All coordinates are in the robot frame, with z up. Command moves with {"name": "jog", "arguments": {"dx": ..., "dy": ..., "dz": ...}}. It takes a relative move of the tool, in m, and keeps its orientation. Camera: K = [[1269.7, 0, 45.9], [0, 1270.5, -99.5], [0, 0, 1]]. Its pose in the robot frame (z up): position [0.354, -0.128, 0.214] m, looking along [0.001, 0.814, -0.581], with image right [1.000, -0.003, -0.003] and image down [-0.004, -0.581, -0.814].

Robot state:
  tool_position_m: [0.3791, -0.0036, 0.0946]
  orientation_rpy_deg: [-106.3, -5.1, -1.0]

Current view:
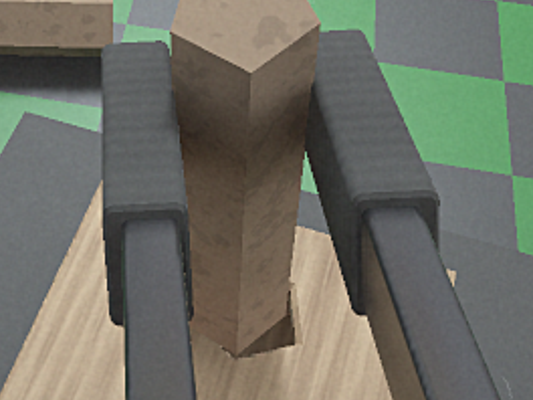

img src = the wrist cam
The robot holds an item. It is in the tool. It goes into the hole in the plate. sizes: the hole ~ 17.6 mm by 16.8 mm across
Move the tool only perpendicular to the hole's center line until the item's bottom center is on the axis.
{"name": "jog", "arguments": {"dx": 0.0034, "dy": 0.0008, "dz": 0.0000}}
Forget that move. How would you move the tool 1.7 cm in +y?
{"name": "jog", "arguments": {"dx": 0.0000, "dy": 0.0170, "dz": 0.0000}}
